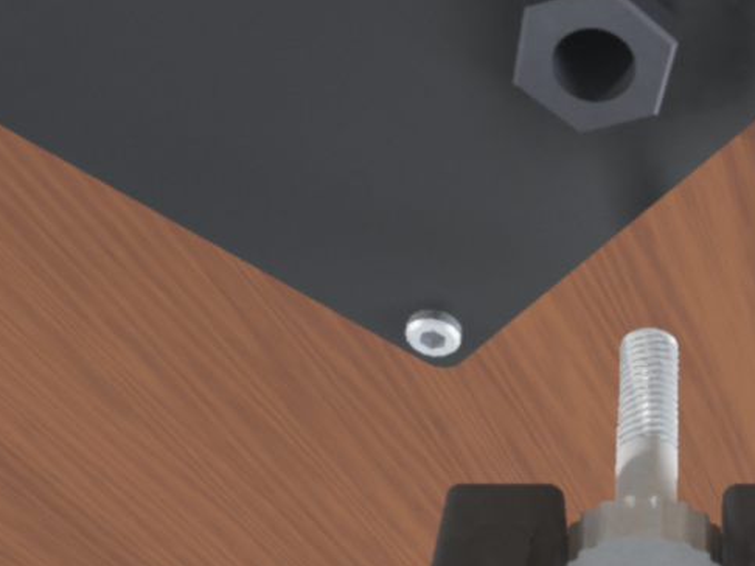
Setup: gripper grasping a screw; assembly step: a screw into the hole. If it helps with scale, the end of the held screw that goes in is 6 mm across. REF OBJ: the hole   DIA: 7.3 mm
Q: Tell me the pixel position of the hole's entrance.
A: (593, 66)

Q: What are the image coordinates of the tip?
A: (649, 346)

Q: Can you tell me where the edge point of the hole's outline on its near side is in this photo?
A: (594, 27)

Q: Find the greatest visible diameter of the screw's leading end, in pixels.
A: 56 px

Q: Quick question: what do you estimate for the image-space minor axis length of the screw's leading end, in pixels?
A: 38 px

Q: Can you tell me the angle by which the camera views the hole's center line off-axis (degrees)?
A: 35 degrees

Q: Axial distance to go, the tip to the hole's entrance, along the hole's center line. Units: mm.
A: 5.2 mm

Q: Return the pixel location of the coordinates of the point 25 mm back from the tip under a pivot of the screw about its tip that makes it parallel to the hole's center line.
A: (644, 550)

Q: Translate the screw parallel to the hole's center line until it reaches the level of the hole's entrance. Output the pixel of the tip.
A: (650, 309)

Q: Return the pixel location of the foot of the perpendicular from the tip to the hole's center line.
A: (591, 104)

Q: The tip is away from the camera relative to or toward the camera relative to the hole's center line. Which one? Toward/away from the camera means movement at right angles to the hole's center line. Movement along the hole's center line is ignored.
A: away

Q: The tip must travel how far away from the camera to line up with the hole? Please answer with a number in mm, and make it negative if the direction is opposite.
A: -28.9

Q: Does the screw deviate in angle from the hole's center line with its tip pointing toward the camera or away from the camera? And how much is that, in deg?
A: 0 degrees
